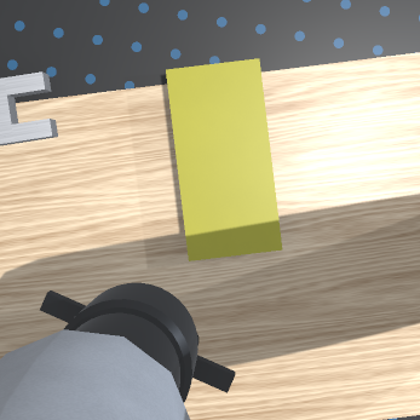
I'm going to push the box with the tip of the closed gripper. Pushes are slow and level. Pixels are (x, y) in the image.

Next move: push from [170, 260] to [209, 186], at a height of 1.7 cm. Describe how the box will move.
It slides, and turns counterclockwise by about 20° (seen from above).
